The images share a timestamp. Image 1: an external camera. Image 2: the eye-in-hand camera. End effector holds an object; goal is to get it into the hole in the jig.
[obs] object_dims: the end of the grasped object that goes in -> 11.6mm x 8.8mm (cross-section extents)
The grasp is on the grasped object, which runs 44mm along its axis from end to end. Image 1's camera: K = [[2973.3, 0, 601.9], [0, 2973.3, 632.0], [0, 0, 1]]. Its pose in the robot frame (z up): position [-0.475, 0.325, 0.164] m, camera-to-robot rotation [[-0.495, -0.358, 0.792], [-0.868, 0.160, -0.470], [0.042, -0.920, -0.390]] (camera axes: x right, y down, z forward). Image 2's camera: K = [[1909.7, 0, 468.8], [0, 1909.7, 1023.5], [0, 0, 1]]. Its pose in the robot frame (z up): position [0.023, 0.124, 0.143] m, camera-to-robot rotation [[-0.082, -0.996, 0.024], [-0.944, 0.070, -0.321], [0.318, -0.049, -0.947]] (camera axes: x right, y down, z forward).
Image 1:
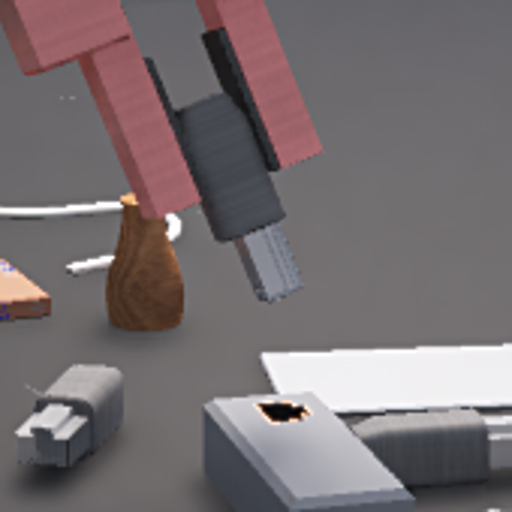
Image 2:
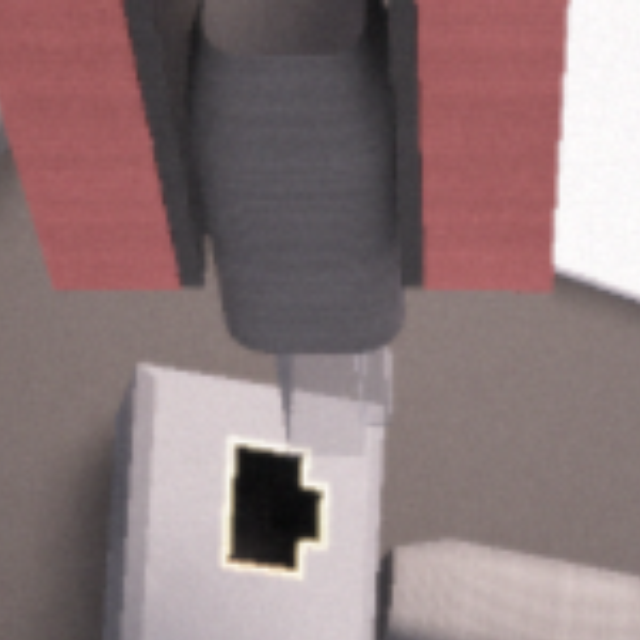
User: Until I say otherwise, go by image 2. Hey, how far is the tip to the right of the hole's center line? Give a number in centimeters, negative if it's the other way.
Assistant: 0.0
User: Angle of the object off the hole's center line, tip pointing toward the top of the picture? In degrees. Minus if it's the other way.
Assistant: -16
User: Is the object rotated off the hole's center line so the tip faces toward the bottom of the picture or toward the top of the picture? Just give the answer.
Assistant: Down
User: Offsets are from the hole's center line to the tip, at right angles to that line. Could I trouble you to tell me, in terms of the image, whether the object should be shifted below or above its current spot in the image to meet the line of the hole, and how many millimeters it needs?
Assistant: Below, 2 mm
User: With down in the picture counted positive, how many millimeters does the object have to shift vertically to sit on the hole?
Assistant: 2 mm
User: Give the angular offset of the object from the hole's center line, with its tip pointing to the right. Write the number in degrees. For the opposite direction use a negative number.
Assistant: 18
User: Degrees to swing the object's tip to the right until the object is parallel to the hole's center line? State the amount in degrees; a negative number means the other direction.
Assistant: -18
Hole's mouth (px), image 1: (280, 412)
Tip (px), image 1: (278, 296)
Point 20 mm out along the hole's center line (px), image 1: (280, 322)
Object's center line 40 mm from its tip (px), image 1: (205, 117)
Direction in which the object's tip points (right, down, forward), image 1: [0.35, 0.90, 0.25]
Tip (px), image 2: (328, 403)
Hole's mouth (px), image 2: (265, 507)
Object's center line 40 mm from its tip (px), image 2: (289, 39)
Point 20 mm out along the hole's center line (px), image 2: (313, 441)
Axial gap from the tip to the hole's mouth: 2.5 cm
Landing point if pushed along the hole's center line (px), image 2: (266, 492)
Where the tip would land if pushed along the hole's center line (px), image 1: (278, 409)
